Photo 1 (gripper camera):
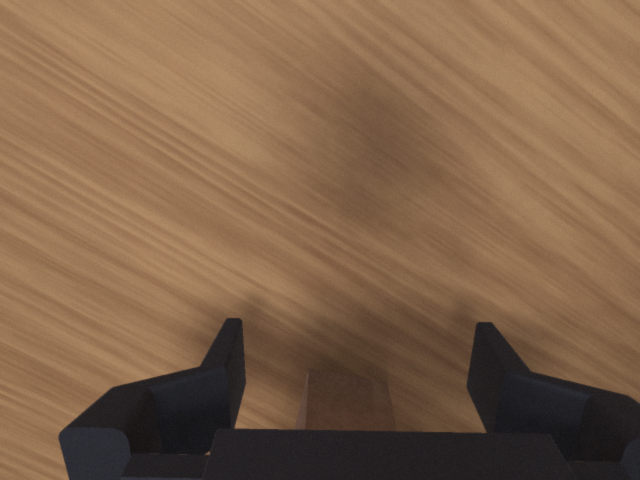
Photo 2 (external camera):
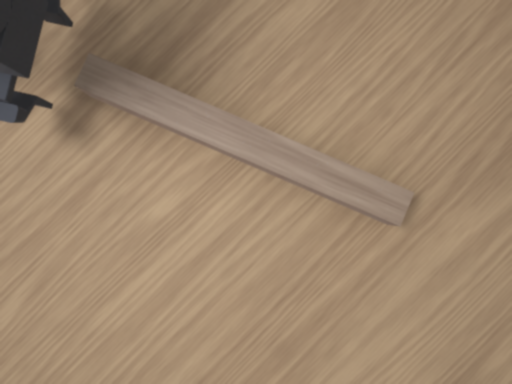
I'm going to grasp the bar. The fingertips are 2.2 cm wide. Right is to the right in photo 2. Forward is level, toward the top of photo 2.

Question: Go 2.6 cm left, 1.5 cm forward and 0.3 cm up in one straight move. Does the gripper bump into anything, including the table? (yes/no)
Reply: no
